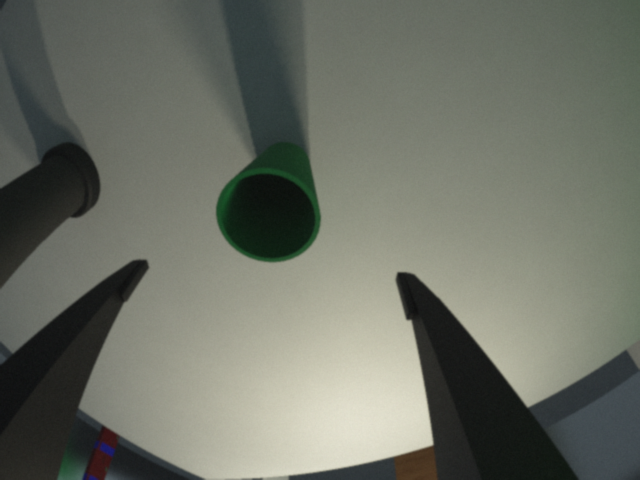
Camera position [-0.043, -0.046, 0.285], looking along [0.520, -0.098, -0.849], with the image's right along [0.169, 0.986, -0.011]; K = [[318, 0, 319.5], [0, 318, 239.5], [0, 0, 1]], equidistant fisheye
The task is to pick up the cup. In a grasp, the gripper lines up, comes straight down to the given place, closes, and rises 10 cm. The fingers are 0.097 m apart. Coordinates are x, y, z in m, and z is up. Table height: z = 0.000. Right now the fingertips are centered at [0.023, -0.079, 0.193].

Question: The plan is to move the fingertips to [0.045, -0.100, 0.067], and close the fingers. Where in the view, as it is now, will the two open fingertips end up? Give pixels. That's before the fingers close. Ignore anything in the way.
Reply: [211, 193] and [337, 196]

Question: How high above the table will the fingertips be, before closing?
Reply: 0.067 m

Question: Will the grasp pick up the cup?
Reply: Yes

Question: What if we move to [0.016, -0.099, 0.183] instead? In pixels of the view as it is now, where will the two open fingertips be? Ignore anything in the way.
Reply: [119, 239] and [340, 250]

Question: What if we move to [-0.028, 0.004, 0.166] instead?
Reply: [333, 73] and [554, 112]

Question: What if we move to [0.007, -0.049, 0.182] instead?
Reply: [207, 201] and [463, 212]
